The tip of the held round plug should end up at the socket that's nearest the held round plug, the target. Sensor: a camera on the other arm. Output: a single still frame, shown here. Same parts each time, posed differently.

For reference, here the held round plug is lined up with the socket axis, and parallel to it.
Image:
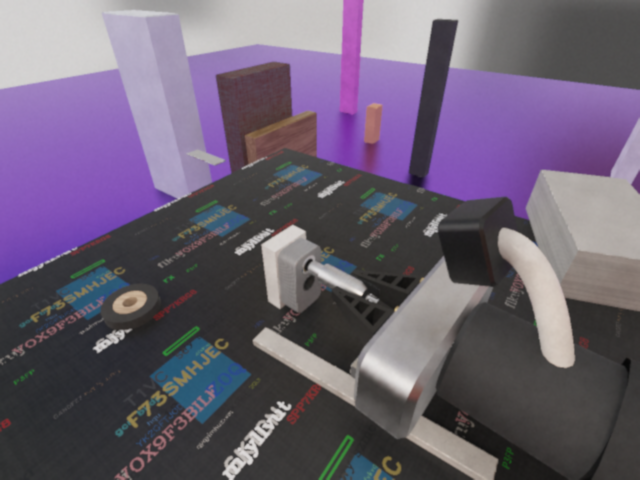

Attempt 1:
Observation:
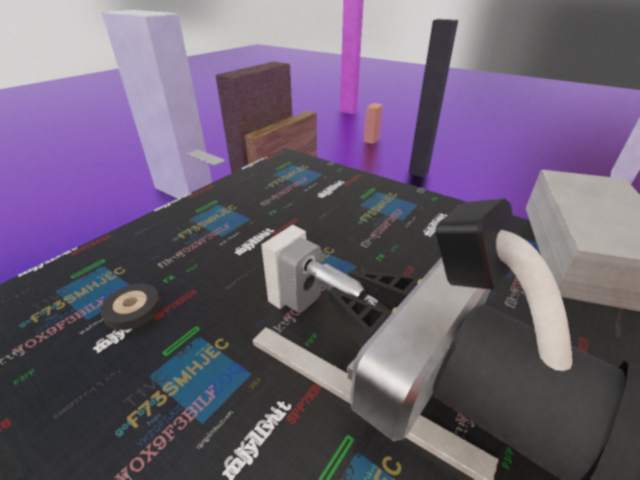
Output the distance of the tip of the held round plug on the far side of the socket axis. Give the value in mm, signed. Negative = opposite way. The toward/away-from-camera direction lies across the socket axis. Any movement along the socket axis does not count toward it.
0
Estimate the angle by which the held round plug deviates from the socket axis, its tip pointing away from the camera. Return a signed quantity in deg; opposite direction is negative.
+3.5
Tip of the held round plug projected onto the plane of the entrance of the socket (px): x=308, y=264

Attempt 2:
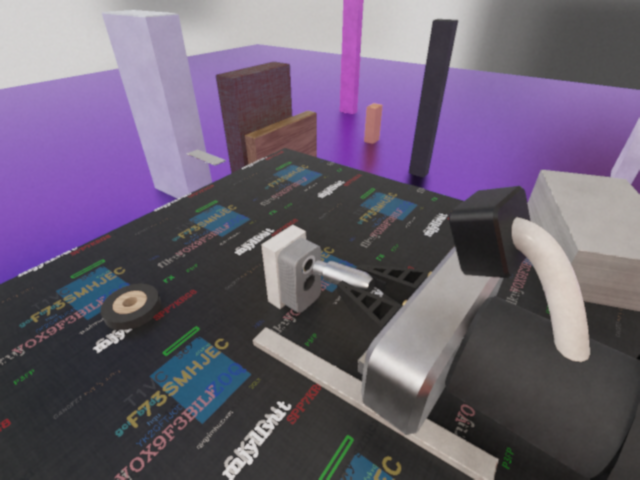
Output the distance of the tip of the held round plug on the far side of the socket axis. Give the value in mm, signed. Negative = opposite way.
0
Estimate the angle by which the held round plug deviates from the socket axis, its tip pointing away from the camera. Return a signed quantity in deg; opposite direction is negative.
+7.0
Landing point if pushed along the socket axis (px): x=309, y=262

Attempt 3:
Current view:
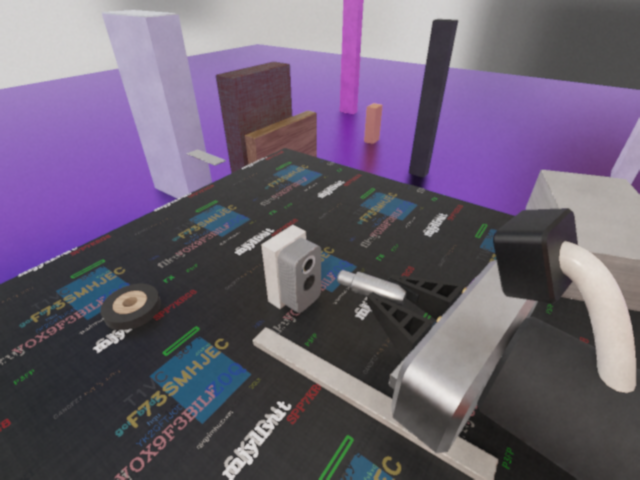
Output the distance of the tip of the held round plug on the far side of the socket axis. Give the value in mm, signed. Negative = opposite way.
+3
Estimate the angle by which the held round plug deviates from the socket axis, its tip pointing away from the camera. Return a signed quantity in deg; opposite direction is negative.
-6.7
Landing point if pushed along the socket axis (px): x=312, y=261

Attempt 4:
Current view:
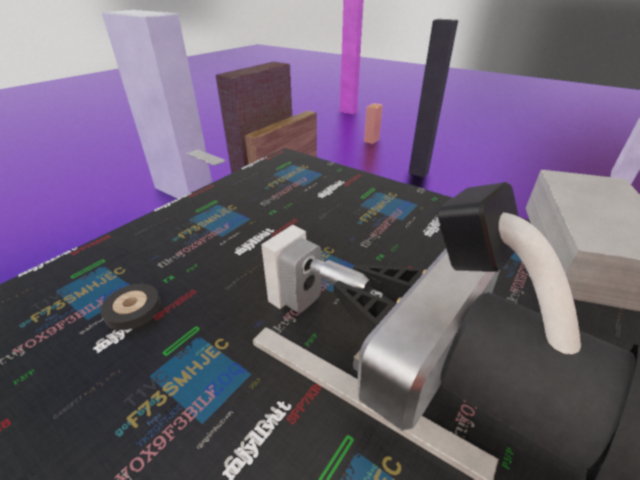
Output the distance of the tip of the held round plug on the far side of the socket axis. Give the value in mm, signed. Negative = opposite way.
+2
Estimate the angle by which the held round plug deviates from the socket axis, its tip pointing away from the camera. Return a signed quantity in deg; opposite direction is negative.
+5.6
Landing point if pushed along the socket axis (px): x=310, y=262

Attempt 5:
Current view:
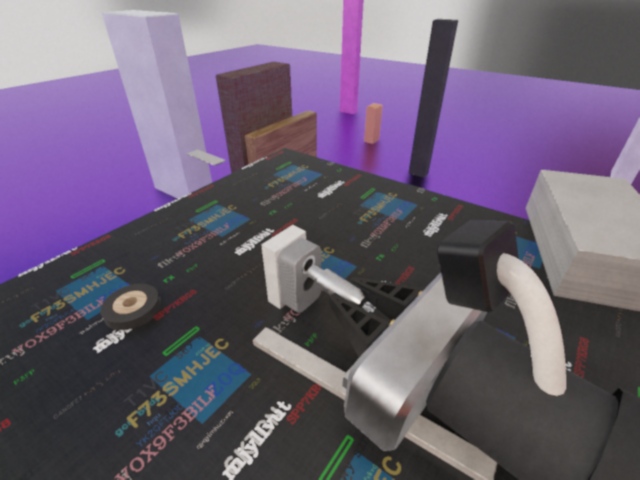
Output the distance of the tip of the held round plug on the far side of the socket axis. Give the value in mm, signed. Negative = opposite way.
+1
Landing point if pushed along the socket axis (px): x=307, y=268

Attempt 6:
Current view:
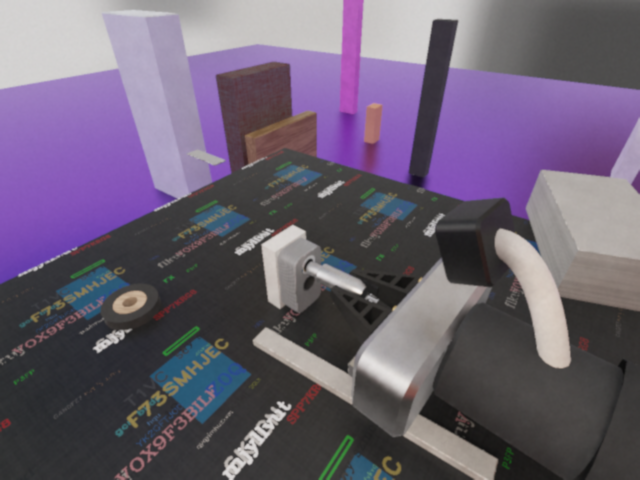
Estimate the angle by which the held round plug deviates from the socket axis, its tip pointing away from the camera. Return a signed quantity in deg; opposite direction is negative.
-0.9
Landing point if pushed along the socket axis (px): x=307, y=266

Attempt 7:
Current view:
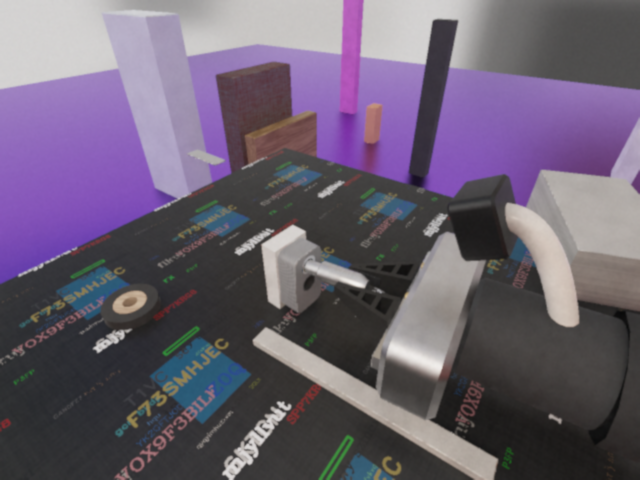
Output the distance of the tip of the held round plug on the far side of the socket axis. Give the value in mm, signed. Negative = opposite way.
-4
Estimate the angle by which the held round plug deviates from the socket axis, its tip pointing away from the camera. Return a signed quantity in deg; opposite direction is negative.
-5.6
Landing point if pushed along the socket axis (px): x=305, y=264
